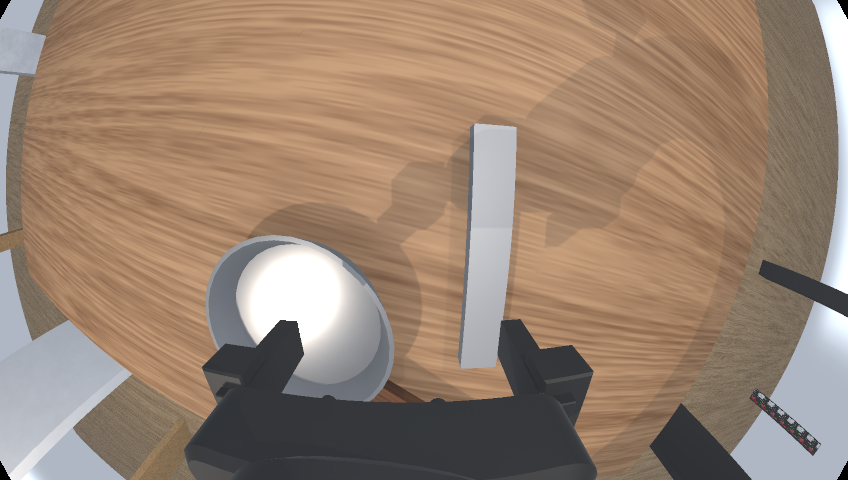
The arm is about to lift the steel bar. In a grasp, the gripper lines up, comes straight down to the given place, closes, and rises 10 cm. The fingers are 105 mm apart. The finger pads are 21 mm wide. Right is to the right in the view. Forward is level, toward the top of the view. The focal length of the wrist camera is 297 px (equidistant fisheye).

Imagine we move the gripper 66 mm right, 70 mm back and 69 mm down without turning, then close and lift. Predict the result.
It swings in the fingers, since they grip too far from its center of mass.

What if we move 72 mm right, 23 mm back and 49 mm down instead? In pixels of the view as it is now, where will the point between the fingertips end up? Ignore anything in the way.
[505, 329]

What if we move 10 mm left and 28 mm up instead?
[369, 373]

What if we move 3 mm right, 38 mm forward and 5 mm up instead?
[400, 276]

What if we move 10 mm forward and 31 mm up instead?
[391, 360]

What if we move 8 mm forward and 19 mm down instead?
[399, 311]

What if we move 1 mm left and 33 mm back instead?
[398, 389]

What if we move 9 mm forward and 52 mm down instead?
[402, 288]

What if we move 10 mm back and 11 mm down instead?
[399, 346]
